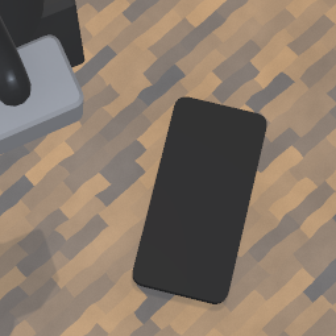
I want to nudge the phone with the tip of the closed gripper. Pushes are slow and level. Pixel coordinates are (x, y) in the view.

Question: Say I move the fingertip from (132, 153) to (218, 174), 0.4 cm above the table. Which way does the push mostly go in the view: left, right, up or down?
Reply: right

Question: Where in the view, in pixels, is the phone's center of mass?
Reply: (200, 198)

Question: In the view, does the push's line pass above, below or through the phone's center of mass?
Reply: Above it

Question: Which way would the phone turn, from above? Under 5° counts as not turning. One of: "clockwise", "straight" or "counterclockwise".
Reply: clockwise
